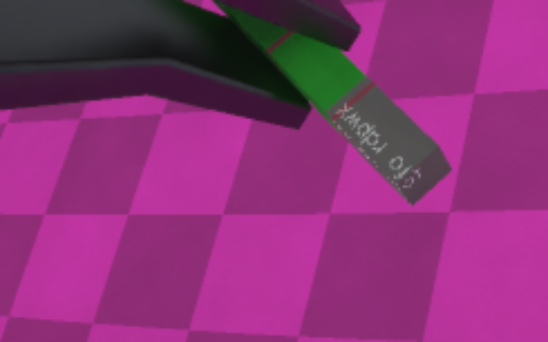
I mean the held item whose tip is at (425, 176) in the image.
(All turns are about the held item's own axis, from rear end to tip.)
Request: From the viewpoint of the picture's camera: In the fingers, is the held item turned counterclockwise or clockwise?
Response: clockwise
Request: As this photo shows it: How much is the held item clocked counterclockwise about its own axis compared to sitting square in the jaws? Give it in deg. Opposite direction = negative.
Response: -28
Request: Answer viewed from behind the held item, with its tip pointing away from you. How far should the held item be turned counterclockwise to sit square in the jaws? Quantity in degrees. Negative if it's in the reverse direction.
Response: -28
